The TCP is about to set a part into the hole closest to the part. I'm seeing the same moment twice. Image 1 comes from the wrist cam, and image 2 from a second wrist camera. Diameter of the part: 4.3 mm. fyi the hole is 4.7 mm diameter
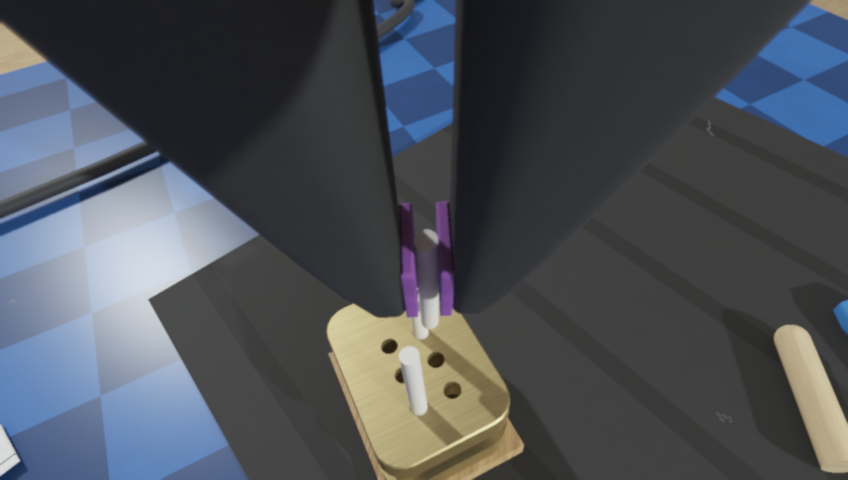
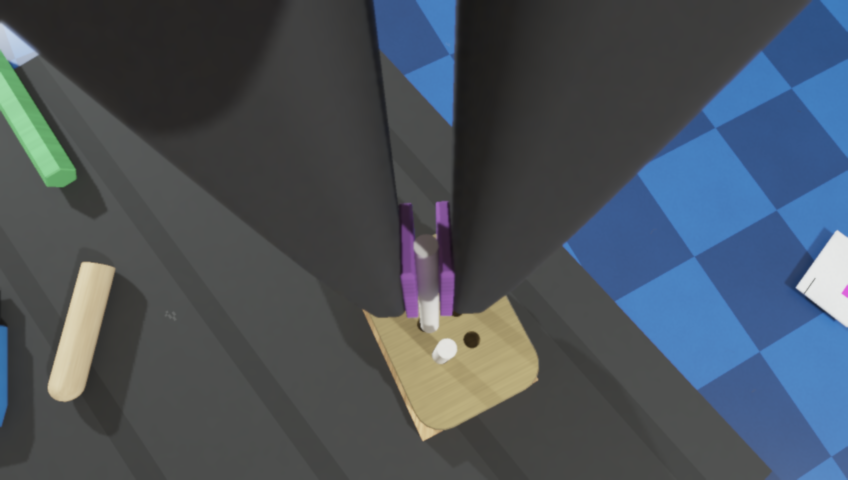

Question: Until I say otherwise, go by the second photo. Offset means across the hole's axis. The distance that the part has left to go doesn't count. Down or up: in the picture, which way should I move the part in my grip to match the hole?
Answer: up

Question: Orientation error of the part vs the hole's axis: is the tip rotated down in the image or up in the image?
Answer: Down

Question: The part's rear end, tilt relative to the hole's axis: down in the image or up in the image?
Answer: Up

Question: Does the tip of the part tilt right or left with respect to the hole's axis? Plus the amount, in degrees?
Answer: Right, 2.5 deg

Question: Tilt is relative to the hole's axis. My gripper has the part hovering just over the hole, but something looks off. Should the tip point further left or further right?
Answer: Further left.
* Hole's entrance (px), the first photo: (435, 359)
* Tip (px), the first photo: (429, 320)
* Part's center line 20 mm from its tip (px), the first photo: (428, 289)
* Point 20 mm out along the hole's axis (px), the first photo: (431, 320)
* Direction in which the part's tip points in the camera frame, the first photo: [0.02, 0.47, 0.88]
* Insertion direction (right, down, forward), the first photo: [0.07, 0.65, 0.76]
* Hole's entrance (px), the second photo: (425, 323)
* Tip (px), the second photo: (429, 324)
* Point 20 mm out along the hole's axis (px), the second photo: (427, 314)
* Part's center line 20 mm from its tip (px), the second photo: (428, 293)
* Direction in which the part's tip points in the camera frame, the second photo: [0.02, 0.47, 0.88]
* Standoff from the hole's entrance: 16 mm
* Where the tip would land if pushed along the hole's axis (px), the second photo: (427, 331)
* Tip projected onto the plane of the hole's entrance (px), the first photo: (433, 352)
